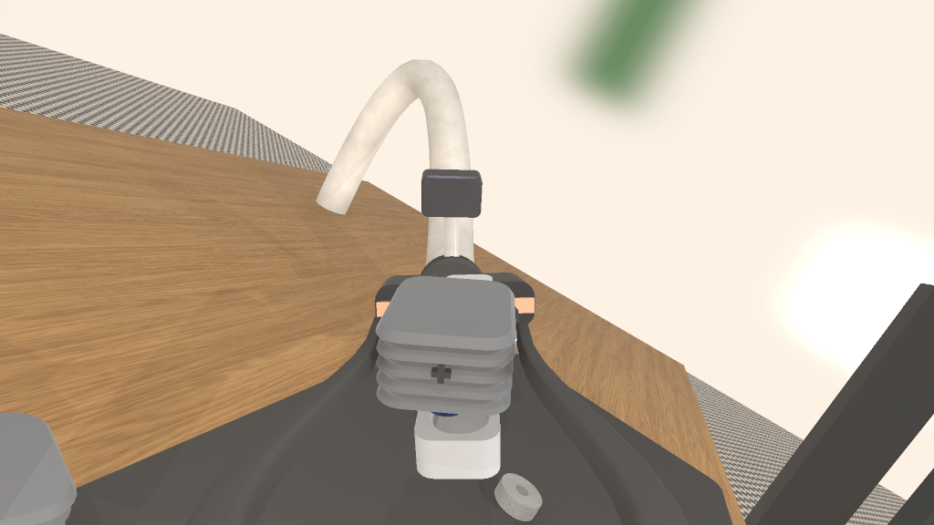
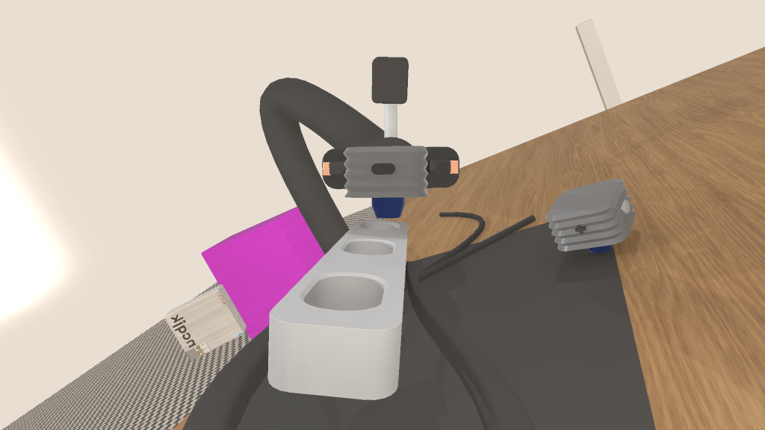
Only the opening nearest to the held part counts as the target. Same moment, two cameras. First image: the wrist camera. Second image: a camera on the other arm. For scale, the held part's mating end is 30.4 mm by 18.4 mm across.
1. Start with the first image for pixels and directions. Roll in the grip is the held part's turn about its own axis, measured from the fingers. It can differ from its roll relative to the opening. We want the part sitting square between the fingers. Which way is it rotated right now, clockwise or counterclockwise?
Right now it's rotated clockwise, by 5°.
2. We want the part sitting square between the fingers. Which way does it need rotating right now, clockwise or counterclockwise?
It needs rotating counterclockwise, by 5°.
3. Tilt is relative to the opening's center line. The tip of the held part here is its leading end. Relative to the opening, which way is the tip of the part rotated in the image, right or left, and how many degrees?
Left, 4 degrees
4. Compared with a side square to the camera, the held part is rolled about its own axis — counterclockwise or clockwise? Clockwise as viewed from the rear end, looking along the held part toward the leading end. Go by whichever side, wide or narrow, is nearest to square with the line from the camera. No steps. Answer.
Clockwise
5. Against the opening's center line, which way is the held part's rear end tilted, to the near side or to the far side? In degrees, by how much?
1° to the near side
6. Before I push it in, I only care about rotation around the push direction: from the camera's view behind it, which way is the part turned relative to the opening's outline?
Clockwise
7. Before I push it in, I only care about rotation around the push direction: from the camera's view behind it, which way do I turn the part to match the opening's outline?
Counterclockwise
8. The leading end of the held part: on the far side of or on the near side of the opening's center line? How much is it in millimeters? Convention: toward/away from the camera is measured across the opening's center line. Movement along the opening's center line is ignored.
2.6 mm to the near side
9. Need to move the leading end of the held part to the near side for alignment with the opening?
No
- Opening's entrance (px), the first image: (460, 405)
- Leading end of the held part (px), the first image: (447, 397)
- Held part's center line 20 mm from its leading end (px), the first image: (449, 350)
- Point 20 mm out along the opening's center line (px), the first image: (458, 358)
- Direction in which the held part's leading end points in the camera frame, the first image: [-0.04, 0.95, 0.32]
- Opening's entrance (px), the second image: (380, 225)
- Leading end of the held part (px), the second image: (389, 216)
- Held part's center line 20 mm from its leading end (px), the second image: (388, 181)
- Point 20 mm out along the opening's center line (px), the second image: (382, 190)
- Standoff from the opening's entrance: 5.3 mm
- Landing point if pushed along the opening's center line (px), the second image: (388, 225)
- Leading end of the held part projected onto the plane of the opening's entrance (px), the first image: (448, 409)
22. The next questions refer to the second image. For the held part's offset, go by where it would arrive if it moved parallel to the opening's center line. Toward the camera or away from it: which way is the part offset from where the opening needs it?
Away
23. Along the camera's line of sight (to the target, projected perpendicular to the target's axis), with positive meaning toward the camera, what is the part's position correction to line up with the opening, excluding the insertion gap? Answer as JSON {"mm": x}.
{"mm": 2.7}
